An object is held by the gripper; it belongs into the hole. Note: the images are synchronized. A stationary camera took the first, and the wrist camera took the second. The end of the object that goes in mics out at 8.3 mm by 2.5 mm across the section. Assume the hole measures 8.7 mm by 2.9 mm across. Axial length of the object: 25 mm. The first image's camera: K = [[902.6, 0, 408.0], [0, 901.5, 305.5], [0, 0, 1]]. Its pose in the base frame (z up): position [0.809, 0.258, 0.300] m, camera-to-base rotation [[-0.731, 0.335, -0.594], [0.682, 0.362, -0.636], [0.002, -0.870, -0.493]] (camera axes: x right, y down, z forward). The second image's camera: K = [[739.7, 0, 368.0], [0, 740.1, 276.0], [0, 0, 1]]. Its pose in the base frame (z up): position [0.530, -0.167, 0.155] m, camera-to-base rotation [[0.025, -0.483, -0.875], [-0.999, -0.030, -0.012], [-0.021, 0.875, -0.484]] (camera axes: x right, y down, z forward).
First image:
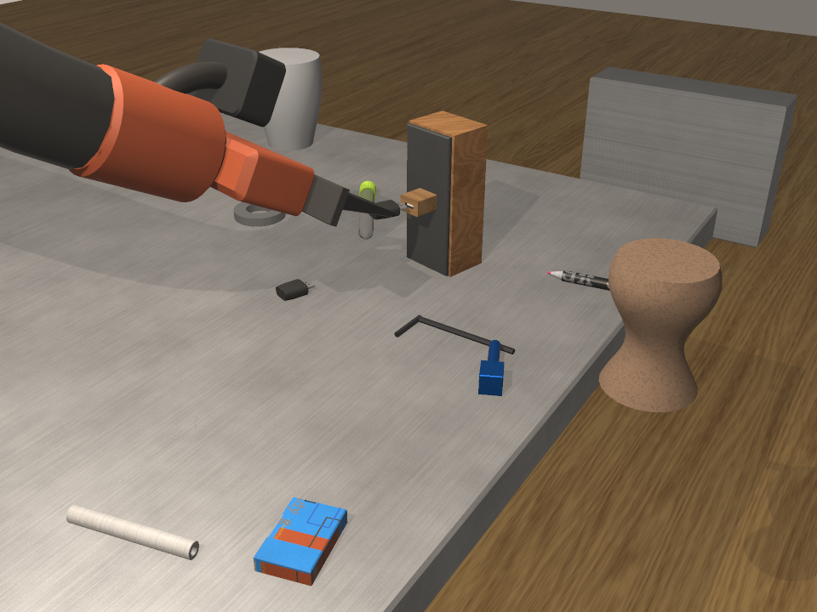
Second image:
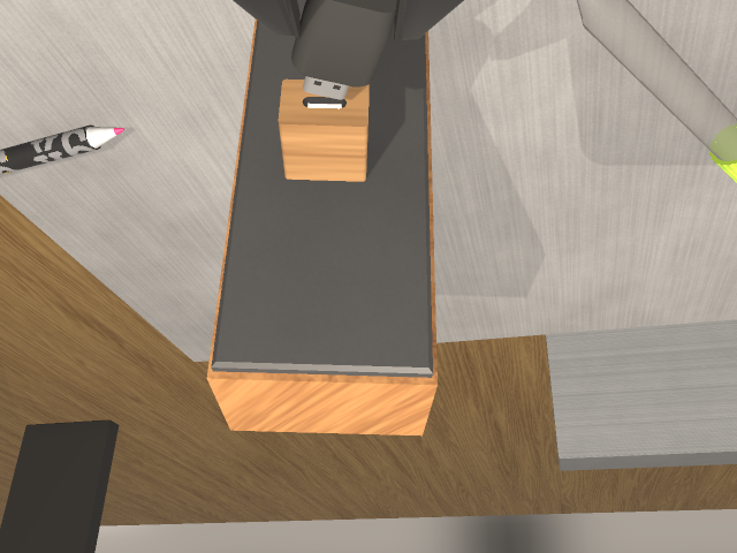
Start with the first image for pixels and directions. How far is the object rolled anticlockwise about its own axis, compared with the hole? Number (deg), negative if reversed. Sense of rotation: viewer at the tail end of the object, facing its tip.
0
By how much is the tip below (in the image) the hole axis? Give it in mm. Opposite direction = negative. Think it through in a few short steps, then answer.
Tip at (404, 205), hole at (409, 205)
Gap along the axis ≈ 4.5 mm
Pushed straight in, it lands at (409, 203)
Its miss has a component of 1.9 px toward the top of the picture
Scale that way ≈ 1.47 px/mm
Offset = 1.9 / 1.47 = 1.3 mm
So: -1.3
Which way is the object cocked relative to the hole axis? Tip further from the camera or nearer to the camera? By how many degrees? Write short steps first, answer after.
Tip at (404, 205)
10 mm back along its center line: (391, 208)
If it were straight, that would be at (393, 209)
The difference has a component of 2.0 px further from the camera
At about 0.91 px/mm, that's 2.0 / 0.91 = 2.2 mm
Its tail end leans asin(2.2 / 10) = 13° that way, so its tip points nearer to the camera
So: 13° nearer
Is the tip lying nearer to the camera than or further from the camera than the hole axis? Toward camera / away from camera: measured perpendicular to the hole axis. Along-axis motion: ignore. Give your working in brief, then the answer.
The first image: tip at (404, 205), hole at (409, 205)
The second image: tip at (323, 92), hole at (324, 102)
Let g be the gap along the axis, d the offset away from the first image's camera, and s the offset downward in the first image
s ≈ -1.3 mm
In the first image it looks 3.0 mm out along the axis: 0.78 g + 0.63 d = 3.0
In the second image it looks -0.1 mm across the axis (right is positive): 0.9 d - 0.44 s = -0.1
Solving: g = 4.4 mm, d = -0.7 mm
So: Nearer
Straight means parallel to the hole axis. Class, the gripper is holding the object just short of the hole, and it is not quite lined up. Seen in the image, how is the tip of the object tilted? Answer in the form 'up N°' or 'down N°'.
down 7°
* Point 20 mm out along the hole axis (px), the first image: (387, 213)
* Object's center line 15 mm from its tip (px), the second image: (343, 34)
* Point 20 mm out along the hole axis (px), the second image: (321, 22)
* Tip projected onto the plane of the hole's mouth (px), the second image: (324, 108)
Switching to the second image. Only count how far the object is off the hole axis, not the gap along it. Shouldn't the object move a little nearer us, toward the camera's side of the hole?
No
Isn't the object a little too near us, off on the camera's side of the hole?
Yes
